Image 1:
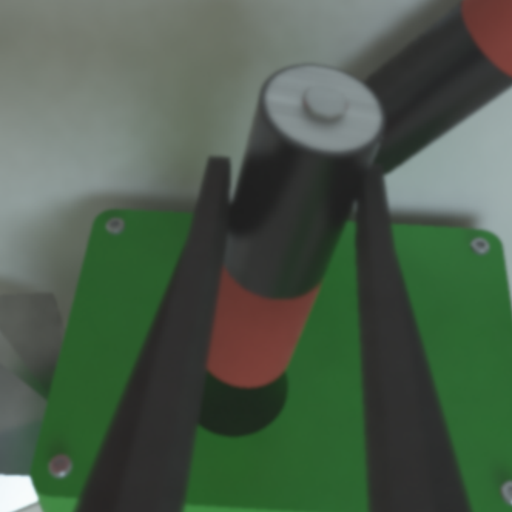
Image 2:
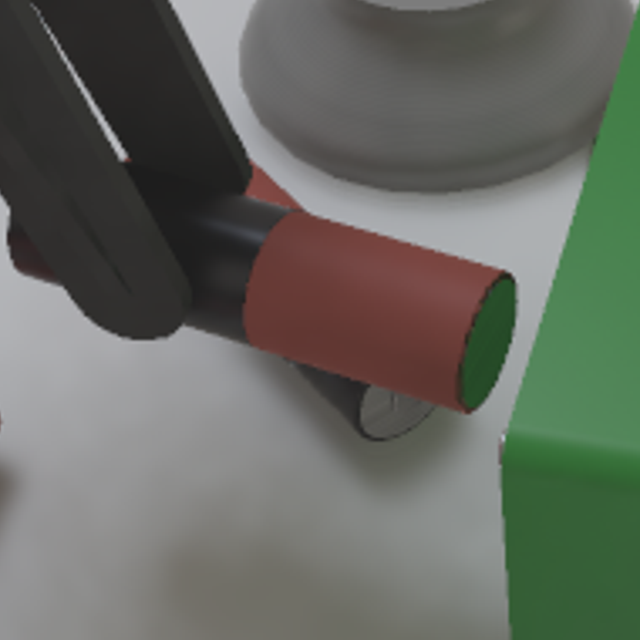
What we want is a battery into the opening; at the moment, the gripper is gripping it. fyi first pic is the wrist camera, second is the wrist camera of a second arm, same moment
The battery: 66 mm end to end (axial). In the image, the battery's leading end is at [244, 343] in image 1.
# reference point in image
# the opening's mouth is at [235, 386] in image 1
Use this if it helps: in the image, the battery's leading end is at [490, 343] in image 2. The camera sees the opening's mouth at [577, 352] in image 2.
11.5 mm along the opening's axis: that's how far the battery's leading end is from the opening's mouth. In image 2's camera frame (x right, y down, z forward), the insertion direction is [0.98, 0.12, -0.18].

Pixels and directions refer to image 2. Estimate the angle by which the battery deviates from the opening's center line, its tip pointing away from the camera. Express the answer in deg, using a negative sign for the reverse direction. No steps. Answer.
-7

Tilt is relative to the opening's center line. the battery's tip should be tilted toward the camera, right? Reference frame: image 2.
no

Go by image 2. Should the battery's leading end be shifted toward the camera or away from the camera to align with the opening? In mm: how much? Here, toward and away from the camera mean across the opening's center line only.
toward, 3 mm

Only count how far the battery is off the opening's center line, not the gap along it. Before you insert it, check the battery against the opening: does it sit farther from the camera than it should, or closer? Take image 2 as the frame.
Farther
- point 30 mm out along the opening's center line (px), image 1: [233, 301]
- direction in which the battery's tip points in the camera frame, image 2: [0.92, 0.23, -0.31]
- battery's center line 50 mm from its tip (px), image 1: [300, 175]
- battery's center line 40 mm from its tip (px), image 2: [209, 258]
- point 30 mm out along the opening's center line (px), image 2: [341, 315]
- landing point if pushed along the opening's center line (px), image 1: [244, 374]
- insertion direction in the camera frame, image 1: [-0.03, 0.70, 0.71]
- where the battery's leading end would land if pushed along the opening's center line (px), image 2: [581, 357]
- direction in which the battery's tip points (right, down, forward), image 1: [-0.20, 0.68, 0.71]

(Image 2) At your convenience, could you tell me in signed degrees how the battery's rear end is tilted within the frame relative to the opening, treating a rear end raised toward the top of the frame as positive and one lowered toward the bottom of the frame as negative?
+8°

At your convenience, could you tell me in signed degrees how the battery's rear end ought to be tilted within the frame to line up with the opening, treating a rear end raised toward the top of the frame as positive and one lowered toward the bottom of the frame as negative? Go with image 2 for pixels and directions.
-8°

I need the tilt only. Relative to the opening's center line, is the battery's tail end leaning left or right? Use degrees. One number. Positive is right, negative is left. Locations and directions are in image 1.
10

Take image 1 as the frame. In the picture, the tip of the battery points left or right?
left

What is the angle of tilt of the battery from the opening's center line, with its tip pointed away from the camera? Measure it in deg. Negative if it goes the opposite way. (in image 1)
1

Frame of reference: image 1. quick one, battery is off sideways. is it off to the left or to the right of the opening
to the right
